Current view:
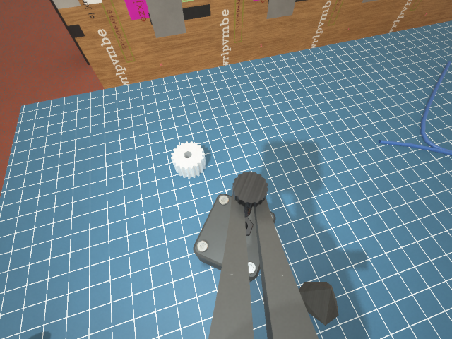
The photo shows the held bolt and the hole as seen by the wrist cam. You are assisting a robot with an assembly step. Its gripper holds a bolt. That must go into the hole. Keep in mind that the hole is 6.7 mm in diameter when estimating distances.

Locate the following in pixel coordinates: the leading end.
(245, 211)
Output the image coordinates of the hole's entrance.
(242, 225)
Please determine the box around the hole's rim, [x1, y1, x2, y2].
[237, 220, 247, 231]
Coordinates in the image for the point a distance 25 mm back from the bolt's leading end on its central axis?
(249, 191)
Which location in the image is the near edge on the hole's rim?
(241, 231)
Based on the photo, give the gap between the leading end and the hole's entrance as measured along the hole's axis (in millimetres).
24.7 mm
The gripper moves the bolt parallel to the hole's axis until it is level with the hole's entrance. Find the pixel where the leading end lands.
(242, 225)
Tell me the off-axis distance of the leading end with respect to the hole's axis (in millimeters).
0.2 mm
